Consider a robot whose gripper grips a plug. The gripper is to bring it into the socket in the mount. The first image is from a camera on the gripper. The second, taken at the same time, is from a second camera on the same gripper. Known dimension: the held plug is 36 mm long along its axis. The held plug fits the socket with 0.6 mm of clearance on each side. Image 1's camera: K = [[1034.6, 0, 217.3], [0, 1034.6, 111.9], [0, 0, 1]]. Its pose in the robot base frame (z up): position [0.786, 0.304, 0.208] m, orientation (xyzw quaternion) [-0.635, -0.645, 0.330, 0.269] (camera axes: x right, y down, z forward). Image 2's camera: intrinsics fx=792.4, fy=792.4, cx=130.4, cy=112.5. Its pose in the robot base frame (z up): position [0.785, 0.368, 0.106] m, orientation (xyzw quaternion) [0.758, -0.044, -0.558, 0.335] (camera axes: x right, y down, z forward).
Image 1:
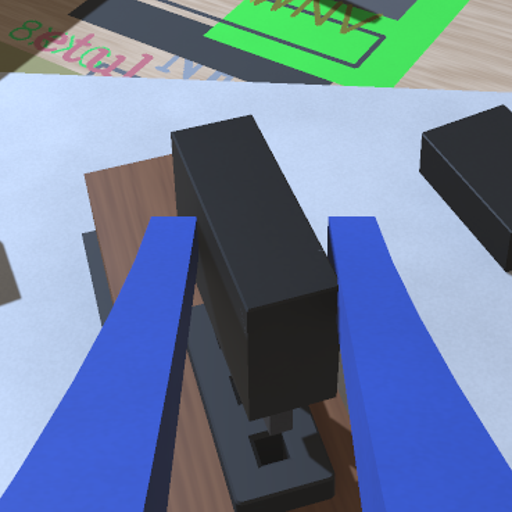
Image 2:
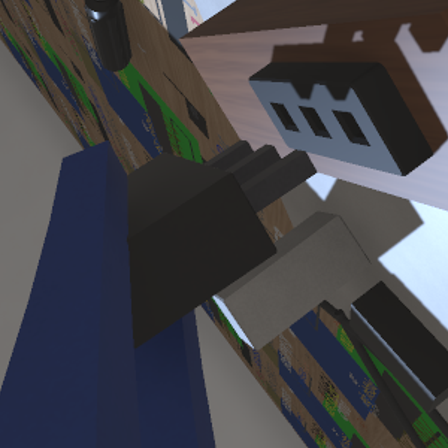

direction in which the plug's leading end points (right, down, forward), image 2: [0.84, -0.52, 0.16]
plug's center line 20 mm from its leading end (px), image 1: [250, 277]

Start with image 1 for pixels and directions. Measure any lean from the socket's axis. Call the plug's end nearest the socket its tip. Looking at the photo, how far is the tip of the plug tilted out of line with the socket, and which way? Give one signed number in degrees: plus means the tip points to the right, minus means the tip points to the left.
-2°
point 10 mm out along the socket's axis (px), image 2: [266, 156]
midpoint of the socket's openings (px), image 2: [314, 121]
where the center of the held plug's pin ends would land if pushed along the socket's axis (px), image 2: [319, 122]

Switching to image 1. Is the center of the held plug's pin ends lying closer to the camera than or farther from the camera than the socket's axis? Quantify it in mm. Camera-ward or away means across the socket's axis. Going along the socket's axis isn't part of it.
2 mm closer
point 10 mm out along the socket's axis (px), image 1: [247, 349]

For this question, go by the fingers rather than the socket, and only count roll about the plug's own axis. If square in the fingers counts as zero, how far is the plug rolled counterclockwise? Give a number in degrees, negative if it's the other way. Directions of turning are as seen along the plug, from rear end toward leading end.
+19
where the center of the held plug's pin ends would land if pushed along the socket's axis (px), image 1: [255, 395]

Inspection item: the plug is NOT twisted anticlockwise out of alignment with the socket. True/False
False

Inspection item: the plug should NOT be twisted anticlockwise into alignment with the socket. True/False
True
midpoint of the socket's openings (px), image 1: [251, 386]
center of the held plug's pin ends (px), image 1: [252, 361]
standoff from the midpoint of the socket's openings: 9 mm
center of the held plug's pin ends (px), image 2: [275, 154]
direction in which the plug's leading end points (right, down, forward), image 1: [0.03, 0.78, 0.63]
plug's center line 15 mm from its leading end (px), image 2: [198, 204]

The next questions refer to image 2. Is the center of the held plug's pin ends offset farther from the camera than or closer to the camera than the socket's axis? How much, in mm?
2 mm closer

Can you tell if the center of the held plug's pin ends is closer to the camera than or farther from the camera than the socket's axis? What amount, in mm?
2 mm closer
